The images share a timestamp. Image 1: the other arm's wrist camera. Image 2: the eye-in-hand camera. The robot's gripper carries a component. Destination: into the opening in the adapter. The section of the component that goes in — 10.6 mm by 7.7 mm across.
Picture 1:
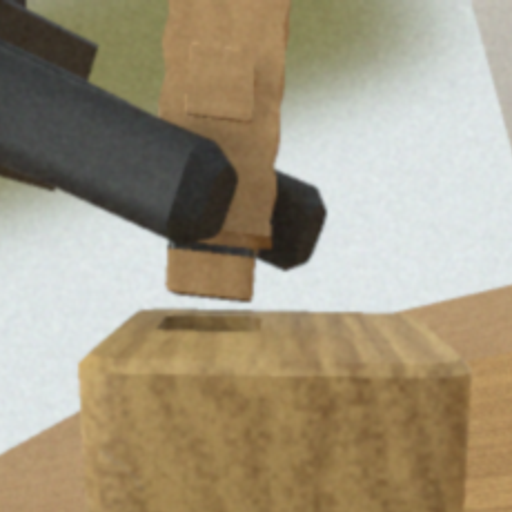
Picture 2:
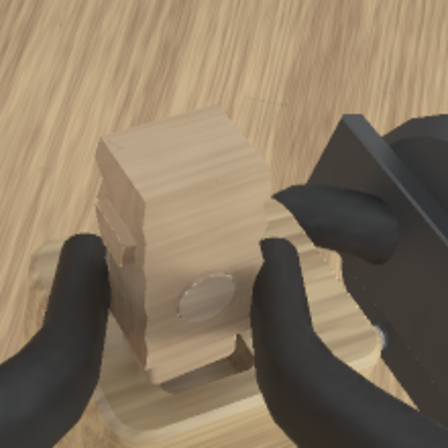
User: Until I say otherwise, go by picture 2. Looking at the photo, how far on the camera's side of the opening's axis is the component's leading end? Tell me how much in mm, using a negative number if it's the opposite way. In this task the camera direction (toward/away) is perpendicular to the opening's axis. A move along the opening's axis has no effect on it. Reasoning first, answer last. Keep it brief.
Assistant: Picture 2: tip at [179, 345], opening at [195, 349]
Picture 1: tip at [210, 297], opening at [211, 323]
Let g be the gap along the axis, d the offset away from picture 2's camera, and s the offset to the right in picture 2
s ≈ -1.9 mm
In picture 2 it looks -0.1 mm out along the axis: 0.62 g + 0.78 d + 0.01 s = -0.1
In picture 1 it looks 2.4 mm out along the axis: 0.99 g - 0.08 d - 0.09 s = 2.4
Solving: g = 2.1 mm, d = -1.8 mm
So: +1.8

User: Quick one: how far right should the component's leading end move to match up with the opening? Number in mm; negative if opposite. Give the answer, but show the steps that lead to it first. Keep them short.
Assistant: Tip at [179, 345], opening at [195, 349]
Gap along the axis ≈ 2.1 mm
Pushed straight in, it lands at [175, 357]
Its miss has a component of 17.1 px left
Scale that way ≈ 8.87 px/mm
Offset = 17.1 / 8.87 = 1.9 mm
So: +1.9

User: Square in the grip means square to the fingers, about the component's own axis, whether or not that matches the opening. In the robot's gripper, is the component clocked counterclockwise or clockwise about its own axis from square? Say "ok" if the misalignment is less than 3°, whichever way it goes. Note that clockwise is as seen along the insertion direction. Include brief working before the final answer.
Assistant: Across its tip, its midline runs from [137, 362] to [219, 330]
Square in the fingers, that would run from [133, 345] to [224, 346]
So it's rolled about 27° counterclockwise
So: Counterclockwise

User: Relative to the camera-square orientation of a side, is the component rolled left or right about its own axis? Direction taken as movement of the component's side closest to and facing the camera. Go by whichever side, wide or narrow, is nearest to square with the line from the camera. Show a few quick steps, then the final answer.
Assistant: Across its tip, its midline runs from [137, 362] to [219, 330]
Square to the camera, that would run from [133, 345] to [224, 346]
So it's rolled about 27° right
So: Right

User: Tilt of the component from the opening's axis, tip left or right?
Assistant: Right

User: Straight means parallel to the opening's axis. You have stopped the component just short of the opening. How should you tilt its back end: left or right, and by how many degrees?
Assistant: Right, 9°

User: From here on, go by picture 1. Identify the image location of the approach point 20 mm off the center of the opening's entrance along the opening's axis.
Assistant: [206, 91]

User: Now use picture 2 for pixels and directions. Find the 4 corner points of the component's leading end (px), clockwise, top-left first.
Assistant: [123, 338], [204, 307], [234, 353], [152, 386]

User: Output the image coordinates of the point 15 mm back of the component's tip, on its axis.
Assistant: [181, 251]

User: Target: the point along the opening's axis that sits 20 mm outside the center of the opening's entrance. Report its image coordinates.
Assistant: [233, 228]

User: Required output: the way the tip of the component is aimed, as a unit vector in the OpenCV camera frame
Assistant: [-0.08, 0.70, 0.71]

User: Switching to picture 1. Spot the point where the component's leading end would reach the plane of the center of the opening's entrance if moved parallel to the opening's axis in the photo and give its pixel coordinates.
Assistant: [211, 319]
